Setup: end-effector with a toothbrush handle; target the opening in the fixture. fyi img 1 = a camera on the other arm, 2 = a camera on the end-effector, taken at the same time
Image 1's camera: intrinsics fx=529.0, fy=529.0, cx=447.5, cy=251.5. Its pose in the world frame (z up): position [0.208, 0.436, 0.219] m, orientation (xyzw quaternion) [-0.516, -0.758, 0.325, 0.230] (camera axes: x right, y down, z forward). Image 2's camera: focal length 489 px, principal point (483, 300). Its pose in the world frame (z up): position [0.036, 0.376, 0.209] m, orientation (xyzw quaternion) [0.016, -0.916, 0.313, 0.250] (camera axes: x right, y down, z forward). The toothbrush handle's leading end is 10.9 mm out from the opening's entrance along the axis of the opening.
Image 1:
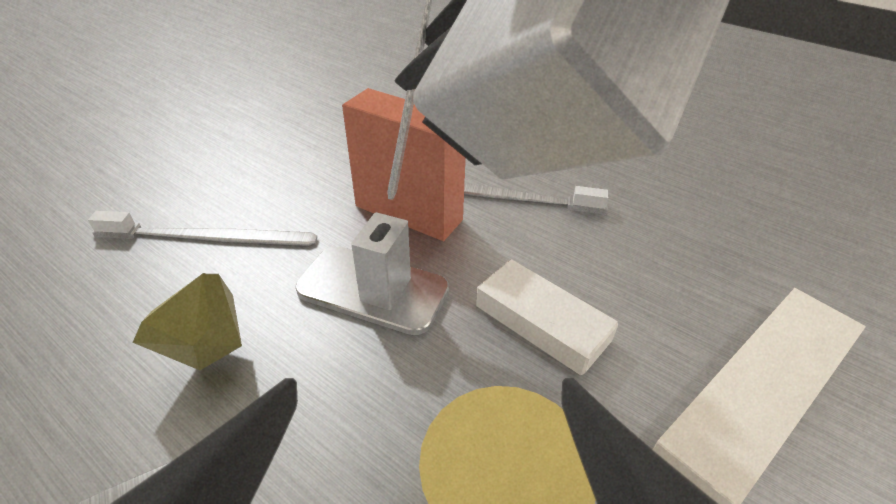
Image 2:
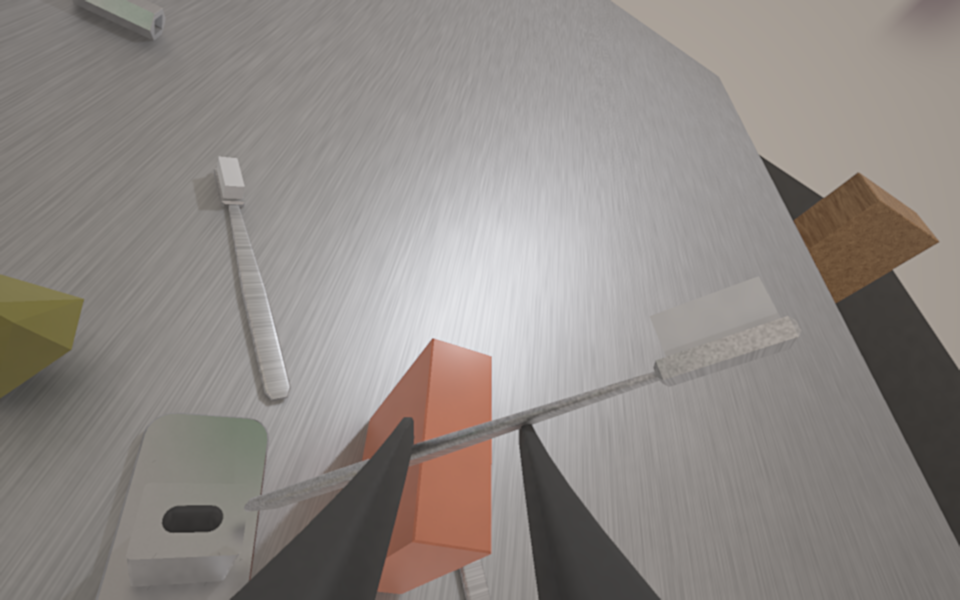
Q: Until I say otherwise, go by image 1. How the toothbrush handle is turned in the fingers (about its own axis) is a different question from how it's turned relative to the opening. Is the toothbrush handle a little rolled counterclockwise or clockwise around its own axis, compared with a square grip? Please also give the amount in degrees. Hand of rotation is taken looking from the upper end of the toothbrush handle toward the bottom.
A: 28.7° counterclockwise
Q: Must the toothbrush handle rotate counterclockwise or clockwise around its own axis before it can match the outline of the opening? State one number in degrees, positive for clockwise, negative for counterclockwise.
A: 13.1
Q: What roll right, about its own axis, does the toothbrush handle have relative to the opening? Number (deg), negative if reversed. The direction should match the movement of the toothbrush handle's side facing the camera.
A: 13.1
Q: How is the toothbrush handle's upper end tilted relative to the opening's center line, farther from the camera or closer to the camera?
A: Farther
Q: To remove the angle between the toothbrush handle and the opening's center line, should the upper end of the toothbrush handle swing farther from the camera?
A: No
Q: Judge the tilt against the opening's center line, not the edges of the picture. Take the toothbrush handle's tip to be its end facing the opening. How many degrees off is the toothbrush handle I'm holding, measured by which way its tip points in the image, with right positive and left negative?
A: -15.6°
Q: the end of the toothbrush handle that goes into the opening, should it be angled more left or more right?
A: right
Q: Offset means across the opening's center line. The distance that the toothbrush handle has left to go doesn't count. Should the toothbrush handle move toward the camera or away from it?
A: toward
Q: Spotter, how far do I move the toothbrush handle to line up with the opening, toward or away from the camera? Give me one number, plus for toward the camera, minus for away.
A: +12.3 mm
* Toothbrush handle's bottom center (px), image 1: (390, 198)
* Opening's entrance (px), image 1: (380, 232)
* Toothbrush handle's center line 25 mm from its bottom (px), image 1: (400, 149)
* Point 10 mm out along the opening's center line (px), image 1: (378, 216)
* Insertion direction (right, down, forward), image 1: [-0.01, 0.73, 0.68]
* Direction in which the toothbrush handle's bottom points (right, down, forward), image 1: [-0.21, 0.96, 0.18]
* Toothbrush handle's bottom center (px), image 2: (254, 506)
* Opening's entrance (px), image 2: (193, 518)
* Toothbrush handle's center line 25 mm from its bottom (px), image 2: (324, 483)
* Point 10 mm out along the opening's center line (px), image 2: (195, 508)
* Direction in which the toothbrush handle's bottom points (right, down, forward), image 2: [-0.88, 0.37, 0.31]
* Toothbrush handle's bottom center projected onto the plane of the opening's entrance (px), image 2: (248, 517)
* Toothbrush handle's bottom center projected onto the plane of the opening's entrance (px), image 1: (392, 215)
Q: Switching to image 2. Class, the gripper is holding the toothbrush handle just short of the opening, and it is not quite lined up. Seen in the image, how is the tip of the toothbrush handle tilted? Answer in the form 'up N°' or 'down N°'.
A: down 4.8°
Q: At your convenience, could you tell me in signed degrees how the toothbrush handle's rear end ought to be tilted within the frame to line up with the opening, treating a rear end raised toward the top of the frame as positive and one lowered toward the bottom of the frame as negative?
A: -4.8°
